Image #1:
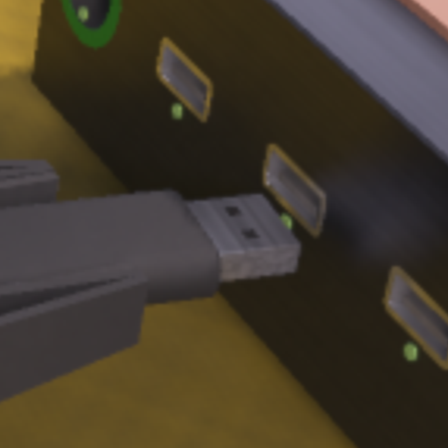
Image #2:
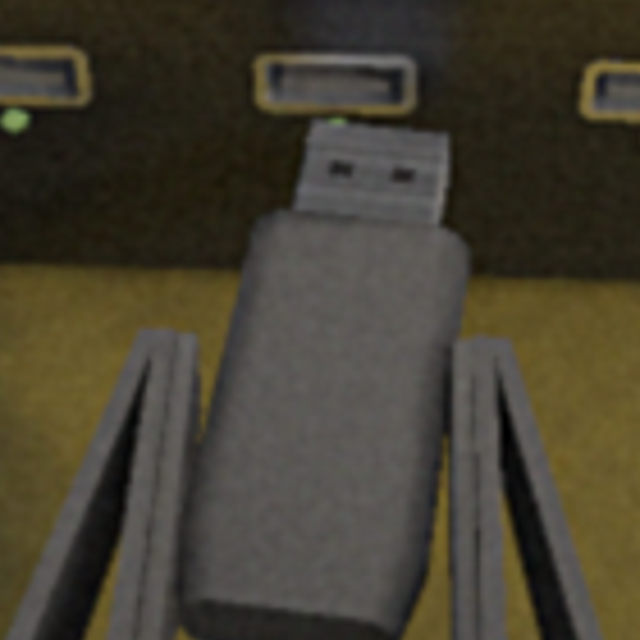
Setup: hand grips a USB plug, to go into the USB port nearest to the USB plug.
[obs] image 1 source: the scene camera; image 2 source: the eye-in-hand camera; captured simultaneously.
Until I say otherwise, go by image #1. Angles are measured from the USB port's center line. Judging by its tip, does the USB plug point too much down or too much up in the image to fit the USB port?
down
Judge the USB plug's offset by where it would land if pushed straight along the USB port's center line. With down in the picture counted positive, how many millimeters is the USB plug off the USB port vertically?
5.1 mm
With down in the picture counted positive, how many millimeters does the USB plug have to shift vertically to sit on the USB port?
-5.1 mm
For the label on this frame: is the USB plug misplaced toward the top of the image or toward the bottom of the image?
Bottom
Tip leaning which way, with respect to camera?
Toward the camera.
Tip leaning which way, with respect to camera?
Toward the camera.
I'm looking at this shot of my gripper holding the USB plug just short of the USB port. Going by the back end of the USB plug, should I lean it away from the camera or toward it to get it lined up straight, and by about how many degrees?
Toward the camera, 6°
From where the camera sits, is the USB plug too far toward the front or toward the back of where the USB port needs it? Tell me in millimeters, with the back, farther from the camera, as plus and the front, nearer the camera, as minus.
-1.2 mm
